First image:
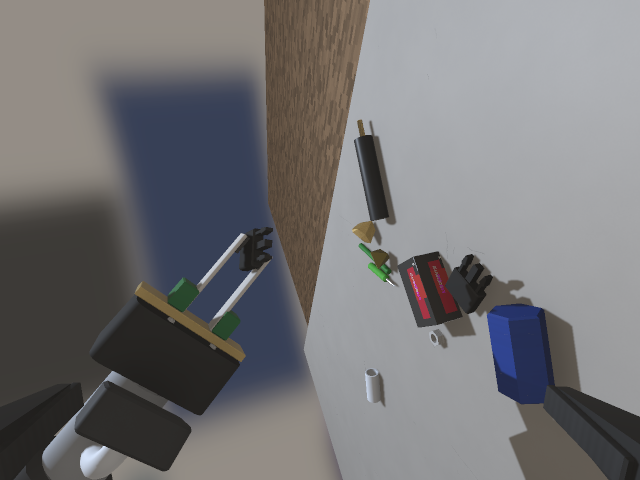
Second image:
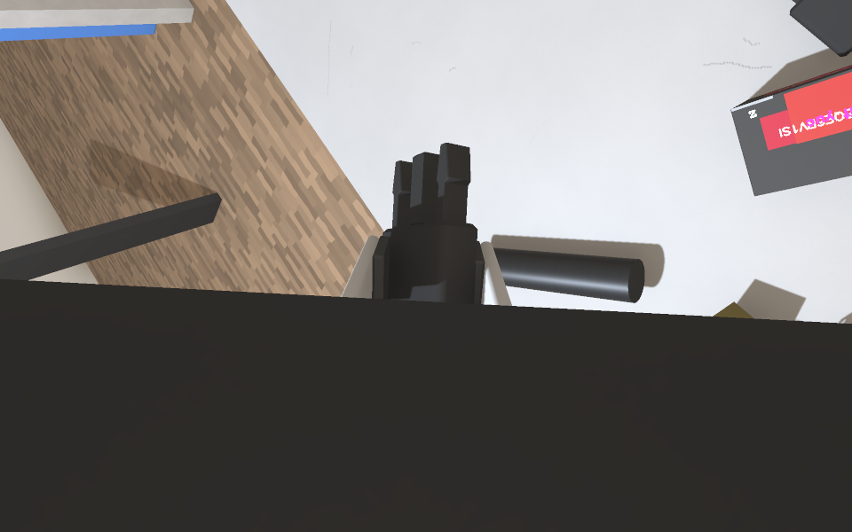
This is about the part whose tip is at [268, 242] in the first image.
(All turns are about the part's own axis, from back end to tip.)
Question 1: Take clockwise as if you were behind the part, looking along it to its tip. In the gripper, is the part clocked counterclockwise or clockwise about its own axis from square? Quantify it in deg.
clockwise, 30°

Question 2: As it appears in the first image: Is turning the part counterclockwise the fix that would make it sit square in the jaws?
no

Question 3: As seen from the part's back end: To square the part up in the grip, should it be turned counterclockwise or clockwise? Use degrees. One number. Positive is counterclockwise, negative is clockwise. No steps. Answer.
+30

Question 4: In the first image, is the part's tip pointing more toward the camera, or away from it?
toward

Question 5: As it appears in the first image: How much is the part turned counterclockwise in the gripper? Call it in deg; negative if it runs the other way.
+30
